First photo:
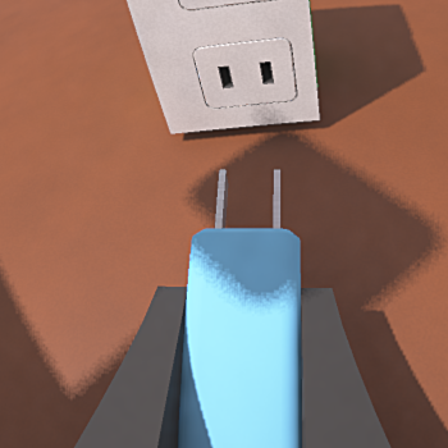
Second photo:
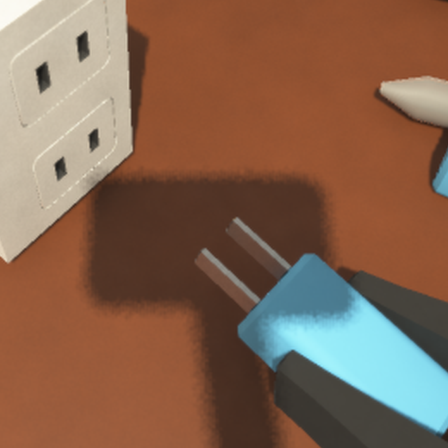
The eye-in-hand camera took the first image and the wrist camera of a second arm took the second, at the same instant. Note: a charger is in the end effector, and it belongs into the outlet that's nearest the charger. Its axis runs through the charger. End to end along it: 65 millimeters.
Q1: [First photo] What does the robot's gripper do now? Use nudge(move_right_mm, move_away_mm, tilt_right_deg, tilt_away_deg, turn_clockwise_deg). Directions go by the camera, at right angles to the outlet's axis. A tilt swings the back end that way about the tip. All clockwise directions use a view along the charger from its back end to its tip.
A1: nudge(-3.4, 1.7, -1, -11, -6)
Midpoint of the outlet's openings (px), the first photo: (246, 75)
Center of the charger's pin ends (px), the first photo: (250, 175)
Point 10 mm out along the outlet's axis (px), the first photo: (244, 94)
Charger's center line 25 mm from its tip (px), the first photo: (246, 274)
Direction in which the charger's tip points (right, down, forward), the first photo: [0.00, -0.86, 0.52]
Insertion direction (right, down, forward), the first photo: [0.00, -0.74, 0.68]
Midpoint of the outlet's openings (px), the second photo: (77, 154)
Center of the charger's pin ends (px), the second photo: (214, 239)
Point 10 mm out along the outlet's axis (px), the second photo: (104, 174)
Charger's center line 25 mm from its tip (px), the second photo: (292, 310)
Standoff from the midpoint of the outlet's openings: 44.2 mm
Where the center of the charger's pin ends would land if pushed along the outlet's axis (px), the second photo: (87, 144)
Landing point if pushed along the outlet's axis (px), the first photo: (257, 71)

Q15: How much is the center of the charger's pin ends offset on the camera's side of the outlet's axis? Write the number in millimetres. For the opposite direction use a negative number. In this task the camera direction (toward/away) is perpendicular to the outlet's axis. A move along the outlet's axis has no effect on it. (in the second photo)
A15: -0.8
